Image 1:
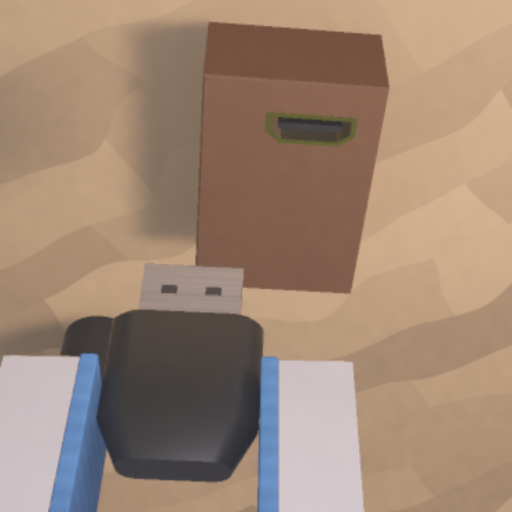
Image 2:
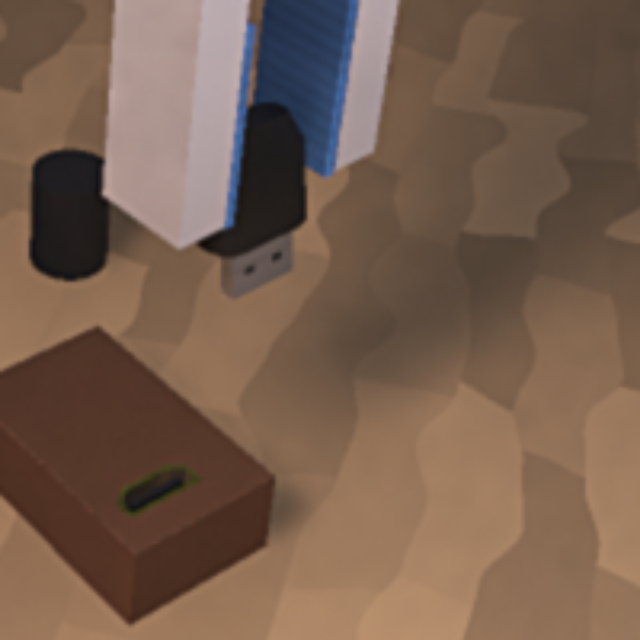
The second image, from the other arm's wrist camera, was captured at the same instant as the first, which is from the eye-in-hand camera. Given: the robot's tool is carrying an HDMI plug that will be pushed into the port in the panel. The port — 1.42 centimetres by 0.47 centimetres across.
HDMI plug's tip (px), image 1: [194, 273]
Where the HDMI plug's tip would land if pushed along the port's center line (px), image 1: [209, 120]
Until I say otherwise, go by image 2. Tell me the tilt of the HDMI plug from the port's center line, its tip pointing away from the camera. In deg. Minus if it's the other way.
-9
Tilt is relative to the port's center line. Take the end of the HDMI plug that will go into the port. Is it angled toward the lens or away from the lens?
Toward the lens
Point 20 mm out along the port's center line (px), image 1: [313, 204]
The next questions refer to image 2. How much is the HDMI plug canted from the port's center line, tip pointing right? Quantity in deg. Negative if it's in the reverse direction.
7
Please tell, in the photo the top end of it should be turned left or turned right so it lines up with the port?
right
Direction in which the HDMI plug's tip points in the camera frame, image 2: [0.06, 0.92, 0.40]
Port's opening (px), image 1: [310, 130]
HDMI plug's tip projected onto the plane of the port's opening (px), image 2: [234, 448]
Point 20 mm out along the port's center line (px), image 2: [163, 400]
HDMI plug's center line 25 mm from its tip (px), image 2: [249, 144]
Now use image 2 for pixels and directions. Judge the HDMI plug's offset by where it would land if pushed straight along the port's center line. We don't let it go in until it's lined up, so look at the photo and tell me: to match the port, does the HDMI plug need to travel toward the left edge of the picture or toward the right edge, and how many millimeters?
Toward the left edge, 13 mm
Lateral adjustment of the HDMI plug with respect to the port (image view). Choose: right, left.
Left
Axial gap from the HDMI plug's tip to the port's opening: 38 mm
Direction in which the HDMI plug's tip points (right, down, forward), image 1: [0.03, -0.78, 0.62]
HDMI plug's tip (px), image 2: [254, 281]
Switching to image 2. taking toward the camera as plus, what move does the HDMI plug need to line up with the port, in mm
+12 mm
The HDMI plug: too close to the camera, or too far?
Too far
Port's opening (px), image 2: [155, 487]
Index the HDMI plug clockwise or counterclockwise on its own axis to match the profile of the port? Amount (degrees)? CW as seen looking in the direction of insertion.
Clockwise, 3°
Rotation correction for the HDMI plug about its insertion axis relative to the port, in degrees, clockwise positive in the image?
+3
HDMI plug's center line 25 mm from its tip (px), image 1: [176, 436]
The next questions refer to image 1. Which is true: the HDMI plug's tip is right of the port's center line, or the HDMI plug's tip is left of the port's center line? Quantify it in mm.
Left, 18 mm
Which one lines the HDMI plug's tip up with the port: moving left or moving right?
Right
